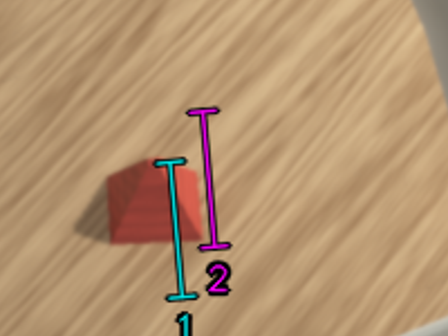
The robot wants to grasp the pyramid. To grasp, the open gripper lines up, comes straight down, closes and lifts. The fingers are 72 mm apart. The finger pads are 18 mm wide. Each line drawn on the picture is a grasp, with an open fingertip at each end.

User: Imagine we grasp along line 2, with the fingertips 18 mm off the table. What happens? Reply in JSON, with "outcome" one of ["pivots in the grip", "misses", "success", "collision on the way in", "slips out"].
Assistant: {"outcome": "misses"}
